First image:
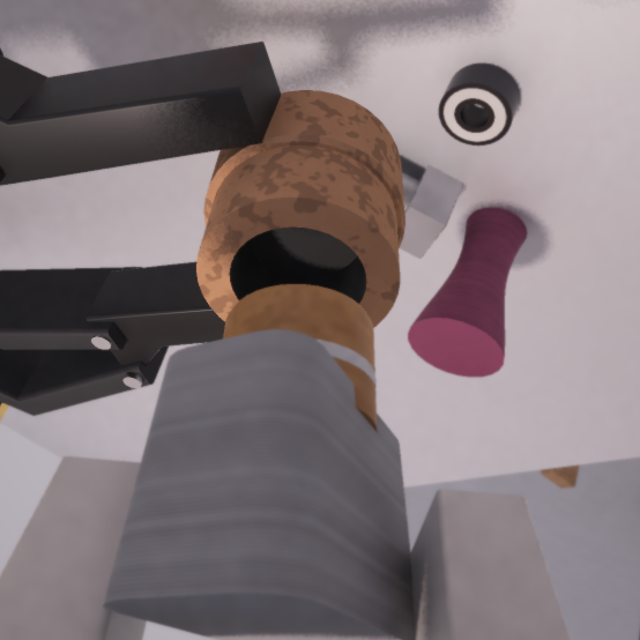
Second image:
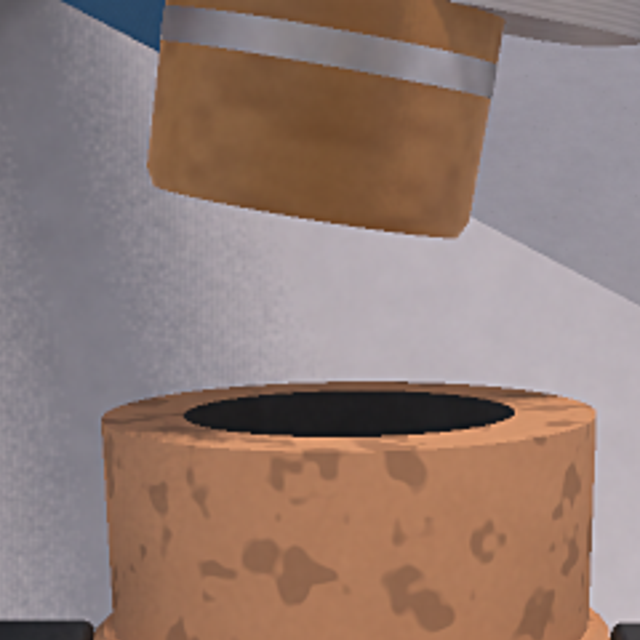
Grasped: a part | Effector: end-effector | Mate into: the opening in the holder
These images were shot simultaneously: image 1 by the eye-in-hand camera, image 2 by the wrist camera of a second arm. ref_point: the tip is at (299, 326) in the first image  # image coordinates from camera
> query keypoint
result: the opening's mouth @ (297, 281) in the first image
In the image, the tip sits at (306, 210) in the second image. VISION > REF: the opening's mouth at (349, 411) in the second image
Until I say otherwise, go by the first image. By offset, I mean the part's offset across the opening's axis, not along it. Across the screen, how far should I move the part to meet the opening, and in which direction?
1.0 mm to the left
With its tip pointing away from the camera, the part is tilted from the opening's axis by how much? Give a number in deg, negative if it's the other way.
-10
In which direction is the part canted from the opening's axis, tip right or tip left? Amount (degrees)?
left, 2 degrees
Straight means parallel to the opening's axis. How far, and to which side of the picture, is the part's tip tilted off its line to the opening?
2° to the left
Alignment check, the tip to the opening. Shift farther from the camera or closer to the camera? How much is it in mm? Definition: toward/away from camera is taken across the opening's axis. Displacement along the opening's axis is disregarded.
farther, 3.2 mm
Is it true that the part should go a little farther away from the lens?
Yes
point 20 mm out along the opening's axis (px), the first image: (287, 378)
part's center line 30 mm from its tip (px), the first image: (288, 541)
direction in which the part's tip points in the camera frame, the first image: [0.03, -0.82, 0.57]
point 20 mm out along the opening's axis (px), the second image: (345, 90)
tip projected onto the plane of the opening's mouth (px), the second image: (310, 408)
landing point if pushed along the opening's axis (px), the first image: (305, 267)
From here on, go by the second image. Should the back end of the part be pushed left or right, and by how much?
Left, 10°
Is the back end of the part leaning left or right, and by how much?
Right, 10°
